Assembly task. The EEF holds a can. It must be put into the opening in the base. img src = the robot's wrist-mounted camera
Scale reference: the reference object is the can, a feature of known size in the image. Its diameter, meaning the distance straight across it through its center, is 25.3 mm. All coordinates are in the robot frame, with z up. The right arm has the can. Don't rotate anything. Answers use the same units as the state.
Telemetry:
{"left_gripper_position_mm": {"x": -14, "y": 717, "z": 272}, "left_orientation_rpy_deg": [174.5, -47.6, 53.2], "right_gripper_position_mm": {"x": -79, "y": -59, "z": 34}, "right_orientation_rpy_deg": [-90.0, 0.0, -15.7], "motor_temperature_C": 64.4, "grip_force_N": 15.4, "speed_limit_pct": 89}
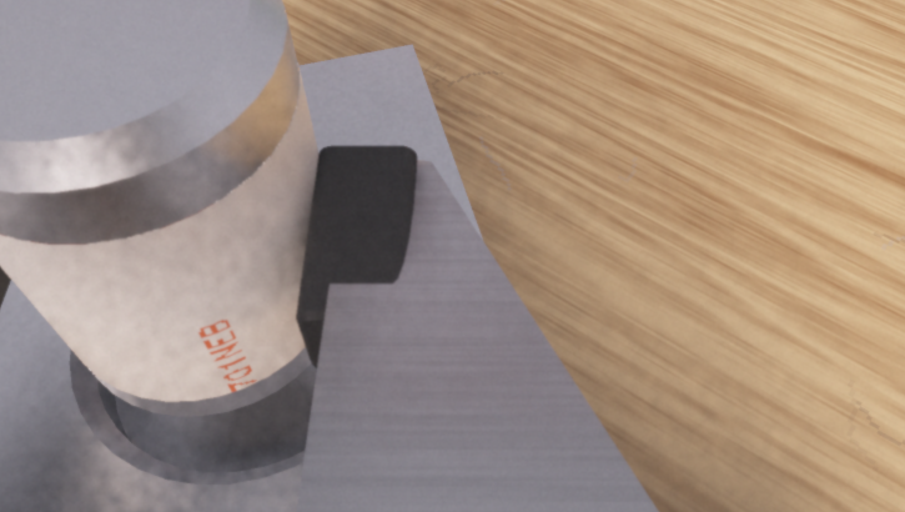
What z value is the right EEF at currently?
34 mm

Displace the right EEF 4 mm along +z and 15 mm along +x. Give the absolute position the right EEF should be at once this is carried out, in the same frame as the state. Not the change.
{"x": -64, "y": -59, "z": 38}
